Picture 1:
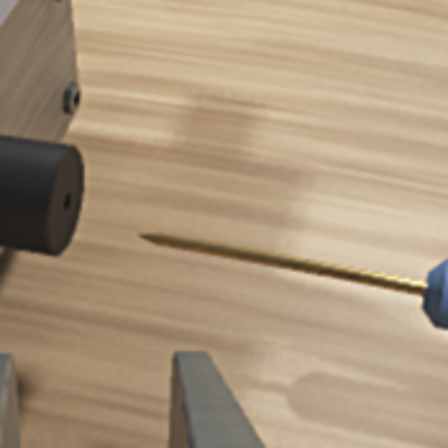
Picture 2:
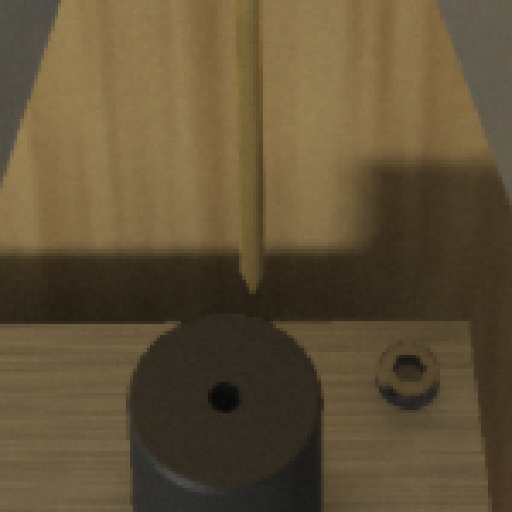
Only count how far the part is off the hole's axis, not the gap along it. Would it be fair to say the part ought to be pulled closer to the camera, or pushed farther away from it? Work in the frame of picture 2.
pulled

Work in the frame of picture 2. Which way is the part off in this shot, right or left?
It's off to the right.

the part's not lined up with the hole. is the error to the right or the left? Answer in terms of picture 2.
to the right
